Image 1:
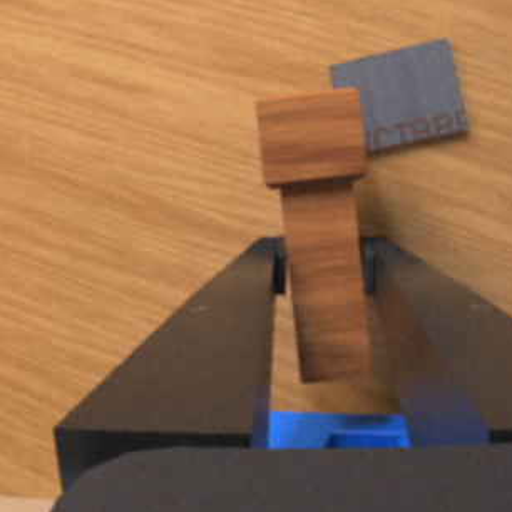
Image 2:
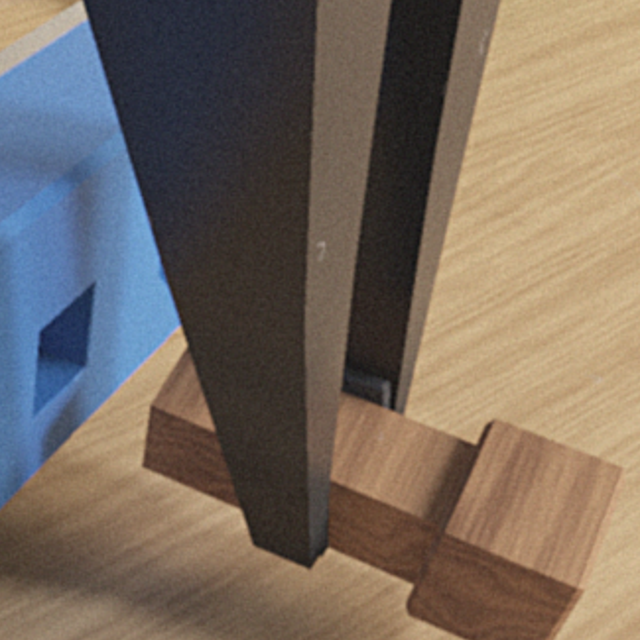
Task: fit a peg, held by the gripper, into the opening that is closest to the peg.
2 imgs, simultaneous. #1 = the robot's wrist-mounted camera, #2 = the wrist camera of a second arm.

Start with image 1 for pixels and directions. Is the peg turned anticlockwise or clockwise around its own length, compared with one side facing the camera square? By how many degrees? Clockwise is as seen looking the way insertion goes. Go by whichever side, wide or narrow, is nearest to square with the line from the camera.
1° anticlockwise
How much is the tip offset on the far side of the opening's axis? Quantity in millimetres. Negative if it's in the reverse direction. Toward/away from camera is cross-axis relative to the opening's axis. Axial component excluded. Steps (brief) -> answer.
Image 1: tip at (334, 373), opening at (361, 446)
Image 2: tip at (167, 401), opening at (64, 351)
Let g be the gap along the axis, d the offset away from image 1's camera, and s the offset to the right in image 1
s ≈ -5.6 mm
In image 1 it looks 17.5 mm out along the axis: 0.92 g + 0.39 d + 0.01 s = 17.5
In image 2 it looks 1.4 mm across the axis (down is positive): 0.65 d + 0.76 s = 1.4
Solving: g = 15.4 mm, d = 8.7 mm
Final answer: 8.7
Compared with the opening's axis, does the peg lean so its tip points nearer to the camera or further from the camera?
nearer
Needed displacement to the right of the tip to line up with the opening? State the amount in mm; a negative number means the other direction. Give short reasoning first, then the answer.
Tip at (334, 373), opening at (361, 446)
Gap along the axis ≈ 15.4 mm
Pushed straight in, it lands at (337, 433)
Its miss has a component of 23.7 px to the left
Scale that way ≈ 4.22 px/mm
Offset = 23.7 / 4.22 = 5.6 mm
Final answer: 5.6
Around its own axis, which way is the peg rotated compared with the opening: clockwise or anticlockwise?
anticlockwise
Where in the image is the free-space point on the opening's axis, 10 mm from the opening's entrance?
(360, 406)
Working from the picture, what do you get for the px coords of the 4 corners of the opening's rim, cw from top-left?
(332, 431), (401, 433), (393, 462), (318, 459)
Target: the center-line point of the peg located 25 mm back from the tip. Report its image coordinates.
(324, 268)
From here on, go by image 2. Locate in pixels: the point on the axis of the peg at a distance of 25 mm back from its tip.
(318, 463)
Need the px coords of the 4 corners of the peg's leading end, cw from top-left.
(194, 333), (184, 397), (141, 467), (150, 404)
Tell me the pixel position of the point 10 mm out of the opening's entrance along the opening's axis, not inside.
(120, 373)
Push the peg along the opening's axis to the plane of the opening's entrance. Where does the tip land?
(83, 367)
